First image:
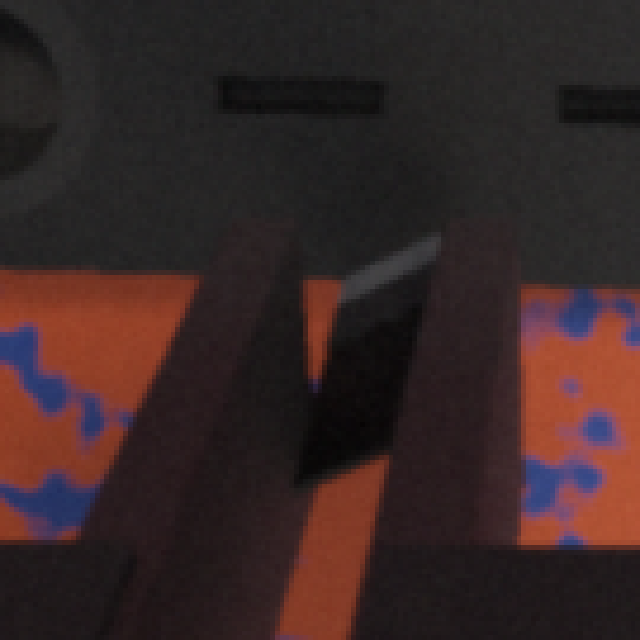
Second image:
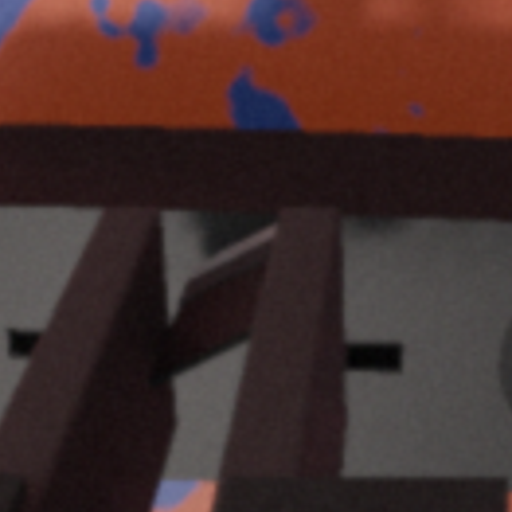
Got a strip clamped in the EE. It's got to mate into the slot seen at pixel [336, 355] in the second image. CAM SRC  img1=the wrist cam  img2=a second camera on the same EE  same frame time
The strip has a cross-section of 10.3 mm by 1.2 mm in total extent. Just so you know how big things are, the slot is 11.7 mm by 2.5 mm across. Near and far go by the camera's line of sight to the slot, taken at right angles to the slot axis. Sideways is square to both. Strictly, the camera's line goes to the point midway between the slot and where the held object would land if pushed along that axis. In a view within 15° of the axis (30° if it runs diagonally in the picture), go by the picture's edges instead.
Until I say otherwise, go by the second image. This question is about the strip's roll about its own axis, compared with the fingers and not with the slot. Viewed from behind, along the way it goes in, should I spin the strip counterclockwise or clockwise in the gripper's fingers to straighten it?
clockwise

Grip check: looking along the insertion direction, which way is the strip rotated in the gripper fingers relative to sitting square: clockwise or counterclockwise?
Counterclockwise

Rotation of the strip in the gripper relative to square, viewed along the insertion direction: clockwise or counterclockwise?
Counterclockwise

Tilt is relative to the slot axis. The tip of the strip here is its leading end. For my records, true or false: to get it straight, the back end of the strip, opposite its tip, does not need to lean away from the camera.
False

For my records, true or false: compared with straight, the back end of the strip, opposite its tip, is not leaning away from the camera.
True

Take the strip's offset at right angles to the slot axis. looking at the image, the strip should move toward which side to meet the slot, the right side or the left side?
the right side

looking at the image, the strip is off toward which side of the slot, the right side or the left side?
the left side

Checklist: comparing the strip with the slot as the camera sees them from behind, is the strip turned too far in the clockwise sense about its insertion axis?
No

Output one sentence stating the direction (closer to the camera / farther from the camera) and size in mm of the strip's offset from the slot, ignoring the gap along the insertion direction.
The strip is 9.8 mm closer to the camera.
